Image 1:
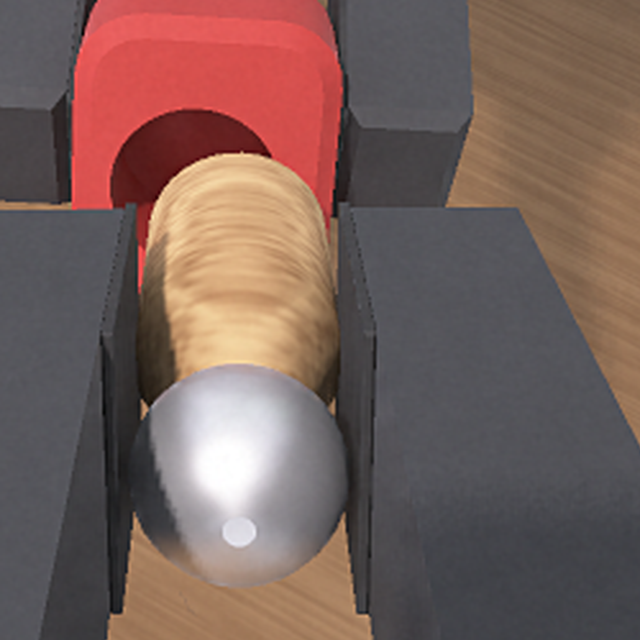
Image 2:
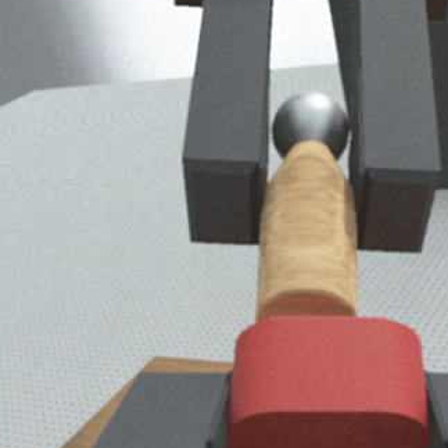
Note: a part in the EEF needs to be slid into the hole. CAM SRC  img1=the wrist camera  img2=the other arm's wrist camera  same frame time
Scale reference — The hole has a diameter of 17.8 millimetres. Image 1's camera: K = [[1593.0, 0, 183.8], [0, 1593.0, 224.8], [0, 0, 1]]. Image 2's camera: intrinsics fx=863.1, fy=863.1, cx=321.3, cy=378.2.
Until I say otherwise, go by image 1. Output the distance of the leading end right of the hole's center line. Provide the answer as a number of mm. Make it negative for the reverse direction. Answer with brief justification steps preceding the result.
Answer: Leading end at (237, 235), hole at (194, 188)
Gap along the axis ≈ 12.1 mm
Pushed straight in, it lands at (236, 188)
Its miss has a component of 42.7 px right
Scale that way ≈ 9.54 px/mm
Offset = 42.7 / 9.54 = 4.5 mm
Answer: 4.5
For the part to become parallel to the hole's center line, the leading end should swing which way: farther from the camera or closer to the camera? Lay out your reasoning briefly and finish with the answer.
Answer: Leading end at (237, 235)
50 mm back along its center line: (238, 493)
If it were straight, that would be at (238, 530)
The difference has a component of 35.9 px closer to the camera
At about 12.26 px/mm, that's 35.9 / 12.26 = 2.9 mm
Its back end leans asin(2.9 / 50) = 3° that way, so its leading end points farther from the camera
Answer: closer
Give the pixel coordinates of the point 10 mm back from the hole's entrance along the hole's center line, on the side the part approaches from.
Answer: (191, 227)
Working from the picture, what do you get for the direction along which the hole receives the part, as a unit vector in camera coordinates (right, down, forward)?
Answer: [0.03, -0.40, 0.92]
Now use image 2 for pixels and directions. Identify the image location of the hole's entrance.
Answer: (333, 382)
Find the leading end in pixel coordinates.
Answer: (306, 323)
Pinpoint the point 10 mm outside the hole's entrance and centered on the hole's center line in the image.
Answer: (333, 334)
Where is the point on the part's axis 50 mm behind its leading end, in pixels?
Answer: (310, 122)
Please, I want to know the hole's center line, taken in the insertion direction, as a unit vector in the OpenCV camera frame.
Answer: [0.00, 0.80, -0.60]
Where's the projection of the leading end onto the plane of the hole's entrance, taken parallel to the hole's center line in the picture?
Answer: (305, 381)
